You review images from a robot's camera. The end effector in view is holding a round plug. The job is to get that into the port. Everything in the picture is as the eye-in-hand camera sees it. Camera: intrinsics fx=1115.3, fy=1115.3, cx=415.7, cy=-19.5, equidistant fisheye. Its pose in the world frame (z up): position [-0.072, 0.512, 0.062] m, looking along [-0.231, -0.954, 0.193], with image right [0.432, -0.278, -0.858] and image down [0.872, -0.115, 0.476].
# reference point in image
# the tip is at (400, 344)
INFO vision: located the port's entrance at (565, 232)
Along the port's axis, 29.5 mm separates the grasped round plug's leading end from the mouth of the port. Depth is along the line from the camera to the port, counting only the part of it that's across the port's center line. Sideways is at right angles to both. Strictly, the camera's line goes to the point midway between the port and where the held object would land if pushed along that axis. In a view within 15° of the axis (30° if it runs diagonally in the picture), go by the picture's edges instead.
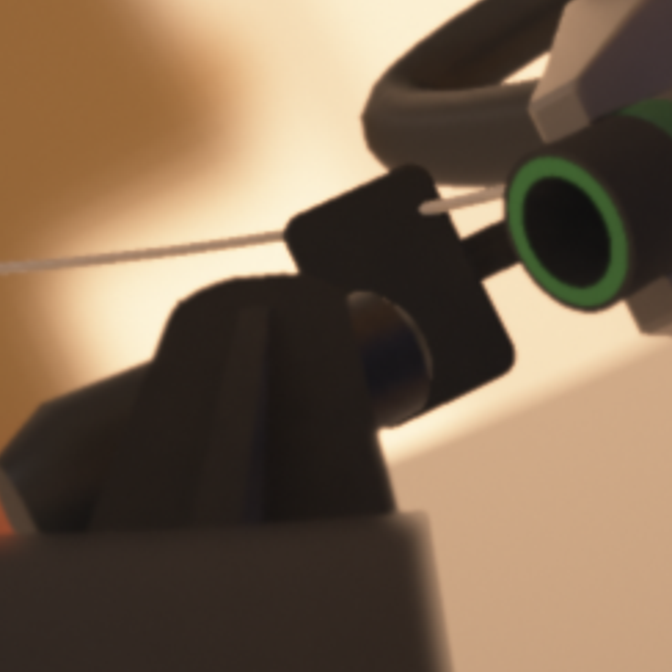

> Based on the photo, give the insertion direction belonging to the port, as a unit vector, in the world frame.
[0.00, -0.78, -0.63]
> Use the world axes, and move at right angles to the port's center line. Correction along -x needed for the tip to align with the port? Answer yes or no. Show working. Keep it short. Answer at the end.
Move down in the image ≈ -2.8 mm, along [1.00, 0.03, -0.04]
Move farther from the camera ≈ -0.4 mm, along [0.05, -0.62, 0.78]
x: -2.8 × 1.0 + -0.4 × 0.05 = -2.8 mm
Final answer: yes
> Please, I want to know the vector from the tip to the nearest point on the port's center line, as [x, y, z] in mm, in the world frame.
[-2.9, 0.2, -0.2]
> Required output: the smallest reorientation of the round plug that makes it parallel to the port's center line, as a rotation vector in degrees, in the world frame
[0, 0, 0]
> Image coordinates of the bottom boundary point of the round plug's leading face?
(421, 385)
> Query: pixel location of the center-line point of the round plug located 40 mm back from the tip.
(86, 494)
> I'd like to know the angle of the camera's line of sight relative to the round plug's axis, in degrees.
59°
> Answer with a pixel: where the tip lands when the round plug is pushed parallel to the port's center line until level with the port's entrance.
(574, 252)
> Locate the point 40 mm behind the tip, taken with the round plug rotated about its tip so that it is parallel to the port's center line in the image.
(85, 493)
